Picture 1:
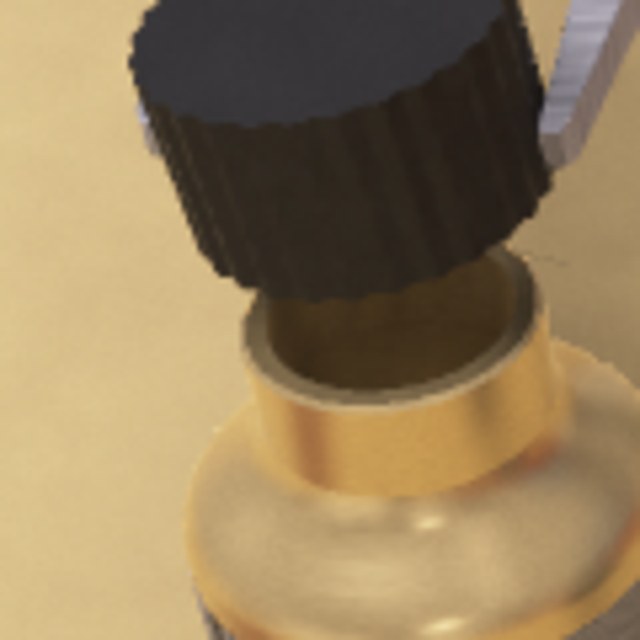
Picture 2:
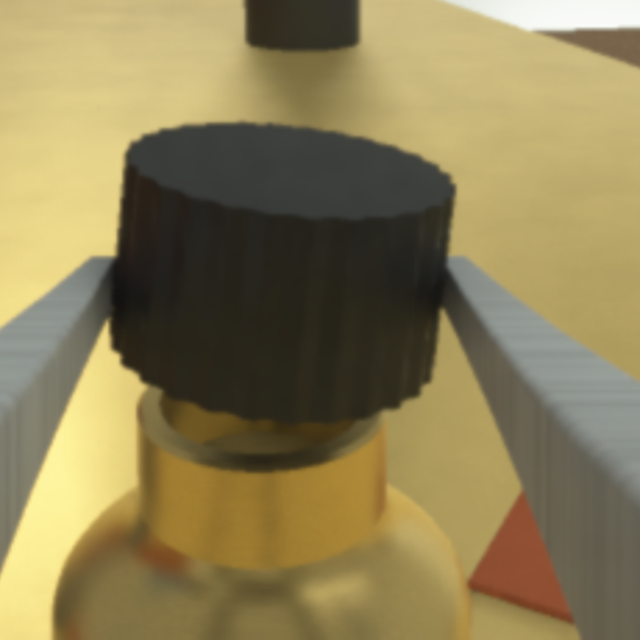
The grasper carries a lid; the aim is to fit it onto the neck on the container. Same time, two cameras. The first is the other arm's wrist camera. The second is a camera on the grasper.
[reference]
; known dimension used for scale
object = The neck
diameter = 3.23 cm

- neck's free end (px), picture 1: (391, 311)
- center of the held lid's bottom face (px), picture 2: (271, 340)
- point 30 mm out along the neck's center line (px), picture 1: (343, 80)
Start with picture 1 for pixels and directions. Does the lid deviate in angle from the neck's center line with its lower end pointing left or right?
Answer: right
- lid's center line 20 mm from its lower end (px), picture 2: (288, 180)
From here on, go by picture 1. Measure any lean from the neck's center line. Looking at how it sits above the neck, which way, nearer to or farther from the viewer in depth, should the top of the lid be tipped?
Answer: Toward the viewer
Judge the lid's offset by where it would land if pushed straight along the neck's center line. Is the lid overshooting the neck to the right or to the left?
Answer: right
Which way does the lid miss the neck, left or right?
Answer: right
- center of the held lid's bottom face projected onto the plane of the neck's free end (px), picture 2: (271, 427)
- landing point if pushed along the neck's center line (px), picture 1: (394, 268)
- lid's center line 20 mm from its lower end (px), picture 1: (325, 30)
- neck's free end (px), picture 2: (261, 398)
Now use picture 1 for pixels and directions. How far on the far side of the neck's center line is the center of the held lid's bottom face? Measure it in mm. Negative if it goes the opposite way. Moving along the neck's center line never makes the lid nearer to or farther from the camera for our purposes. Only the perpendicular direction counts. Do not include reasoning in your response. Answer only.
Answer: 7.4
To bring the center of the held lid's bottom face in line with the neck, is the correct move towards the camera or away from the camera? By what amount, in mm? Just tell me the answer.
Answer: towards, 7.4 mm
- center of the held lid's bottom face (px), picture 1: (378, 186)
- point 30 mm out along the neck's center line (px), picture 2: (261, 171)
